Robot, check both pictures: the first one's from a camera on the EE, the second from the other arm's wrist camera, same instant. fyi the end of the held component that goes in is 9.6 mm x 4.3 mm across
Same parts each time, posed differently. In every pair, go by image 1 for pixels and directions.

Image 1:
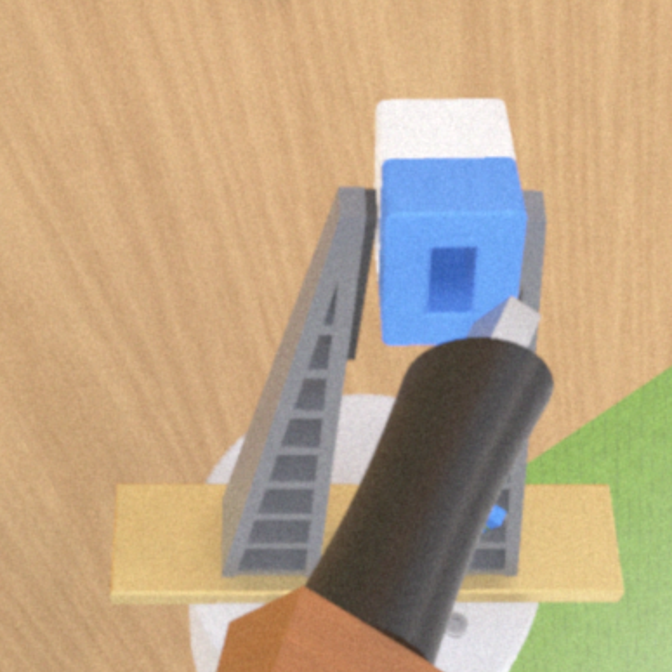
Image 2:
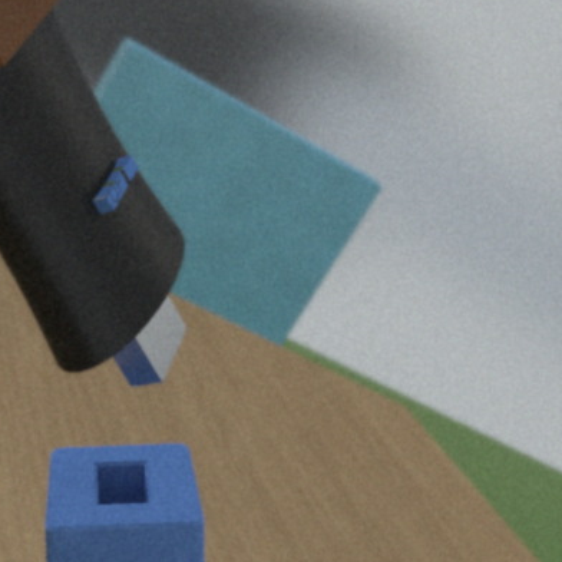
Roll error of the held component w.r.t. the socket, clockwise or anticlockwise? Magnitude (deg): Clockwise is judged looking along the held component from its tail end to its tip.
clockwise, 27.1°
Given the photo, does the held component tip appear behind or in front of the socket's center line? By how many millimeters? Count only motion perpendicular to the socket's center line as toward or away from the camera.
in front, 4.9 mm
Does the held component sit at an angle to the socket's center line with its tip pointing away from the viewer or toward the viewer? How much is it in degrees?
toward, 10.3°
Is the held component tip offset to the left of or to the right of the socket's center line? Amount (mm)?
right, 5.8 mm
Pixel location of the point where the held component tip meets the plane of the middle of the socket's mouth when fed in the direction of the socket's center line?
(494, 246)
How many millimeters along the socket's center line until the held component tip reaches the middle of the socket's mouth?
12.8 mm

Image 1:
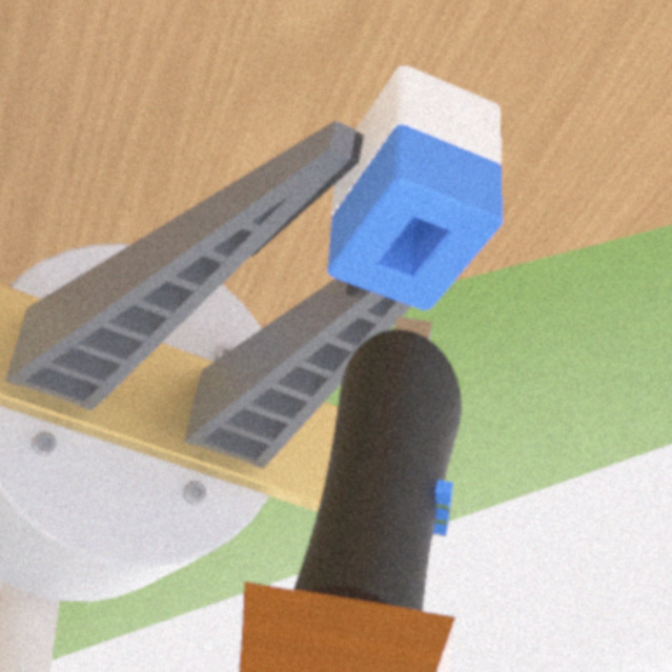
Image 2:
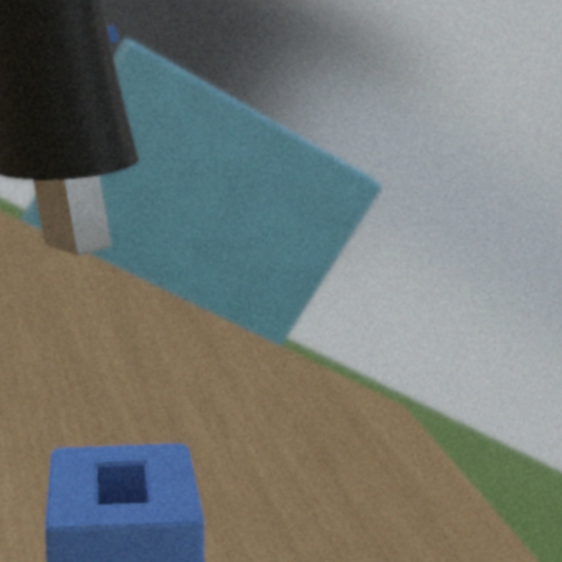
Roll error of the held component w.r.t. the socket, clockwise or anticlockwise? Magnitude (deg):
anticlockwise, 25.7°
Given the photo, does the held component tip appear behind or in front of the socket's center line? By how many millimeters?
in front, 10.4 mm
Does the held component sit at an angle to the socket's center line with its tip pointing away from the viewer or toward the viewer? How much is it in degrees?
away, 3.0°
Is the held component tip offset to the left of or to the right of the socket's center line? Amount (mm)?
right, 0.3 mm
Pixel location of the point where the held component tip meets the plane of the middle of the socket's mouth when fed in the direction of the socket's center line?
(416, 196)
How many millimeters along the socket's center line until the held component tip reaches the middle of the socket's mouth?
25.8 mm

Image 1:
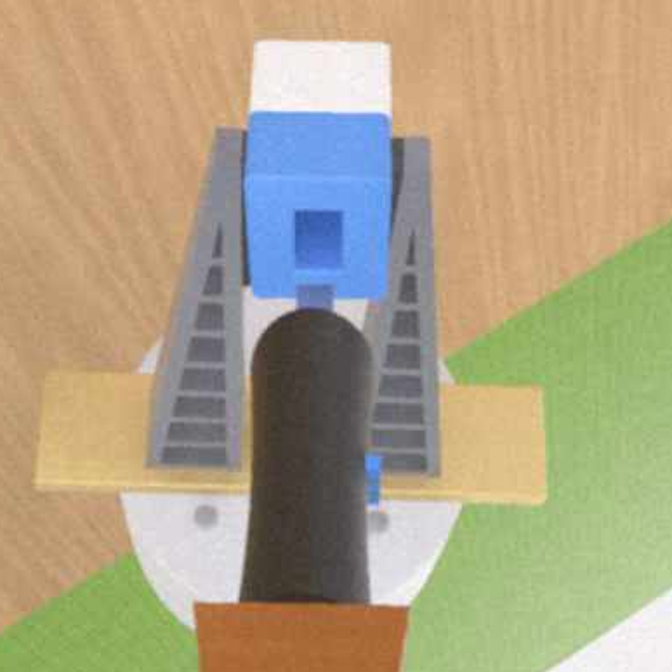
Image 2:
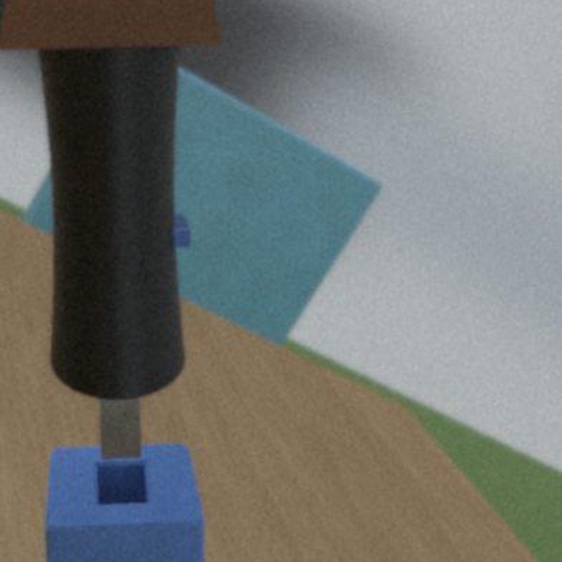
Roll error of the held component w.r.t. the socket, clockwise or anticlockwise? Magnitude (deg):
0.0°
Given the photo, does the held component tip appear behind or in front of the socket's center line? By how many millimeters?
behind, 4.3 mm
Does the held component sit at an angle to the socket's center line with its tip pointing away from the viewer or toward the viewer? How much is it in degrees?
toward, 1.3°
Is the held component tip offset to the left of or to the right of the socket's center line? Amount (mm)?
left, 0.1 mm
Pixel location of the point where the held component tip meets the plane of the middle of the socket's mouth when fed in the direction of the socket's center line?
(317, 266)
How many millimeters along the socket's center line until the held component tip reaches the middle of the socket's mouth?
6.7 mm

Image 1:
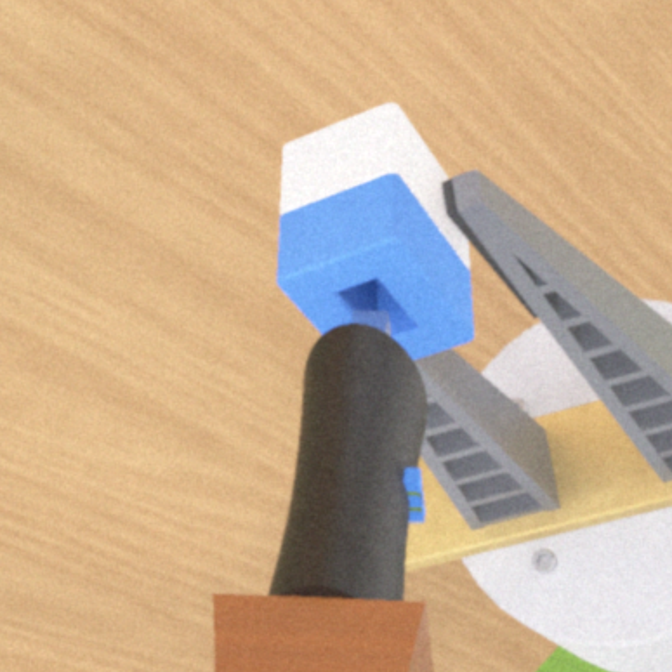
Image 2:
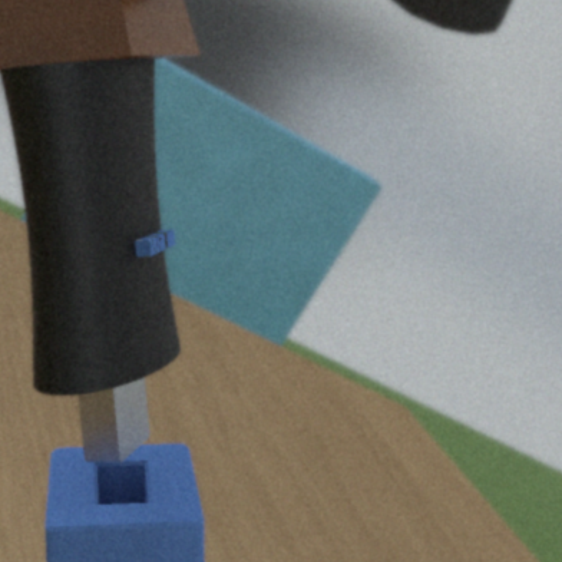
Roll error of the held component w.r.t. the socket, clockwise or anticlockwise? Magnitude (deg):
clockwise, 22.6°
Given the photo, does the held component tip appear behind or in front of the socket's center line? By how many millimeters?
in front, 0.1 mm
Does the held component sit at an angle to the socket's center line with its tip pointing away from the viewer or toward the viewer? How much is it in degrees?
away, 3.0°
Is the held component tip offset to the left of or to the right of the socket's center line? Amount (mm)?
left, 0.4 mm
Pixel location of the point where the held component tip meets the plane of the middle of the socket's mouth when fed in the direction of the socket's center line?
(374, 312)
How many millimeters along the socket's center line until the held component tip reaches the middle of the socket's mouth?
3.8 mm

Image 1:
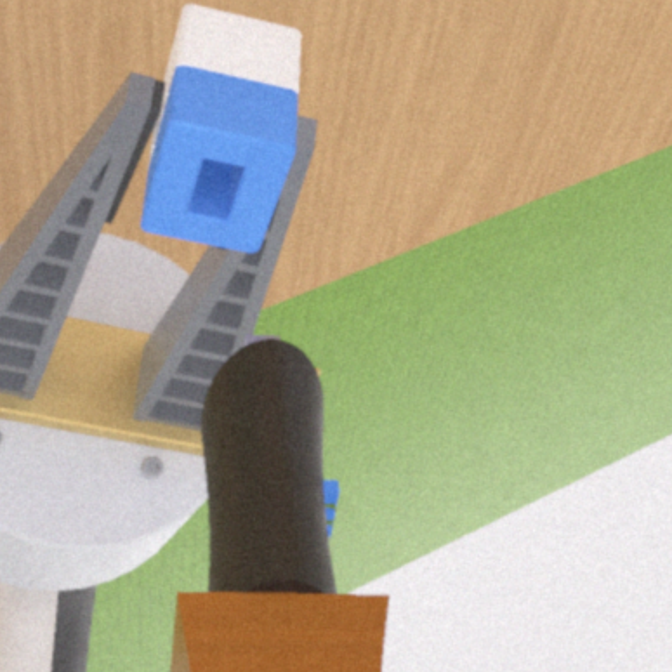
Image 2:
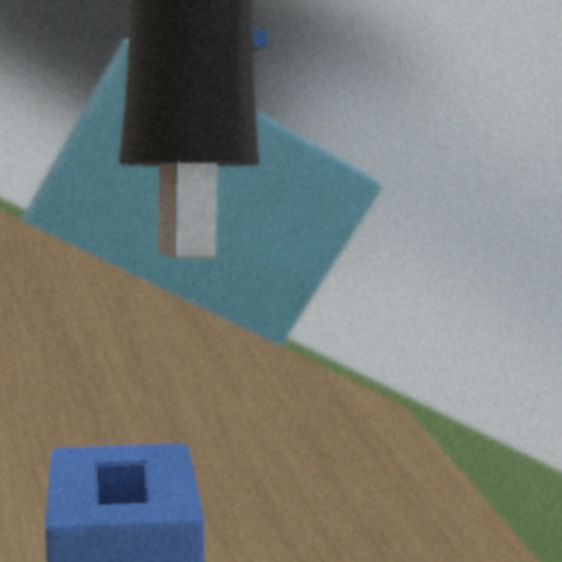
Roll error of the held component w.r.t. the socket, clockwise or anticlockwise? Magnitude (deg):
anticlockwise, 8.5°
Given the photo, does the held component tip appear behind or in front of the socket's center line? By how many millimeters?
behind, 1.9 mm
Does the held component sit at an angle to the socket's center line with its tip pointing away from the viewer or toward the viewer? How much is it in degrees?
away, 9.4°
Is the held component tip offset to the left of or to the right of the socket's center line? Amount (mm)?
right, 7.3 mm
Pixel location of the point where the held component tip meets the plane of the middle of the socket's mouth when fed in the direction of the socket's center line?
(268, 206)
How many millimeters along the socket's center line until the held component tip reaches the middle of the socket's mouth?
26.6 mm

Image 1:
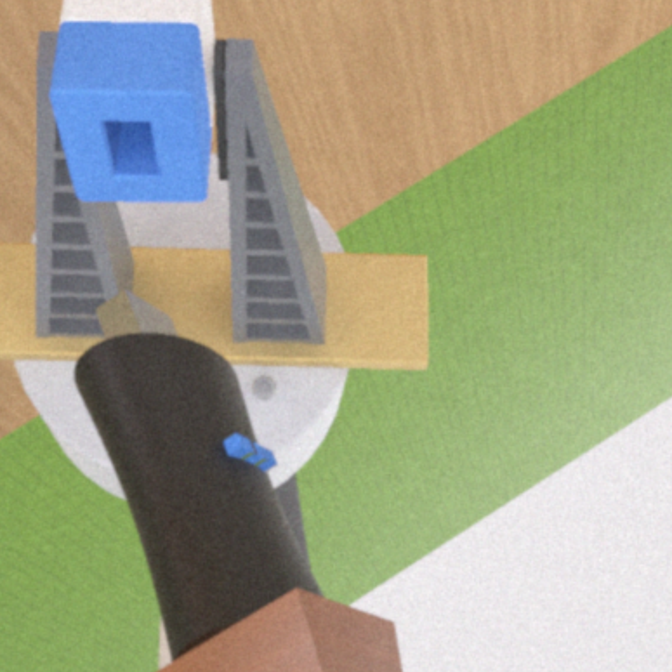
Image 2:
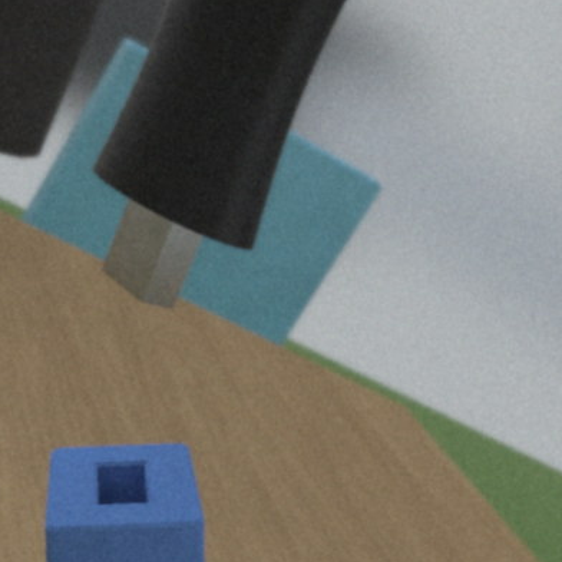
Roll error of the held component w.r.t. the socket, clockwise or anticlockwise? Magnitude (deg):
anticlockwise, 27.8°
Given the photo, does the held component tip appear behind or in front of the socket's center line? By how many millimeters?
behind, 0.2 mm
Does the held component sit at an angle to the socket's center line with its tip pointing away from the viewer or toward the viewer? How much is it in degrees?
away, 5.0°
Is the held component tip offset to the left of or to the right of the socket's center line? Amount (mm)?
right, 2.1 mm
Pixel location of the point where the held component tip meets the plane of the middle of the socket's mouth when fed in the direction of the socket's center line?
(149, 154)
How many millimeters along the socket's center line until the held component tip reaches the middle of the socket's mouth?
22.9 mm
